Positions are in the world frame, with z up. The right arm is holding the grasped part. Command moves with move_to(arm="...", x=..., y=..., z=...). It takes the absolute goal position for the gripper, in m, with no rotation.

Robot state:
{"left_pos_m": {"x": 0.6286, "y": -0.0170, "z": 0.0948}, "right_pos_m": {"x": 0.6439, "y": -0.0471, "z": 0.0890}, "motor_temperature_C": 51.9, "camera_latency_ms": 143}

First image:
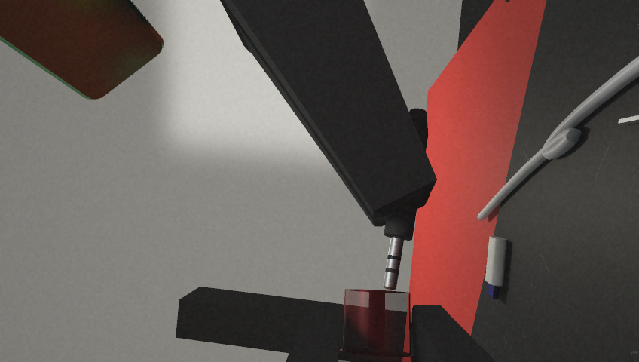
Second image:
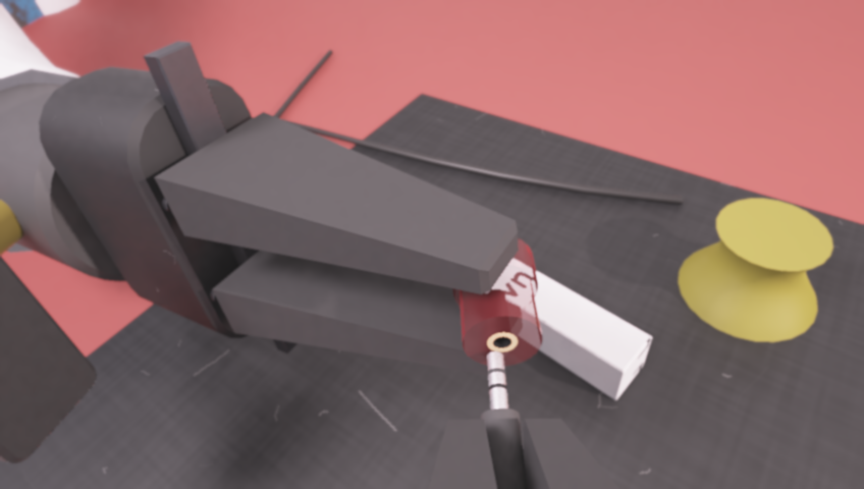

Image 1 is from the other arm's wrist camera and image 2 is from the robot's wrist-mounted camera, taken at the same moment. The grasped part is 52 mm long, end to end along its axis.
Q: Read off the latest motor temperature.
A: 51.9 C

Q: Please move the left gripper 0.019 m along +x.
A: move_to(arm="left", x=0.6476, y=-0.0170, z=0.0948)
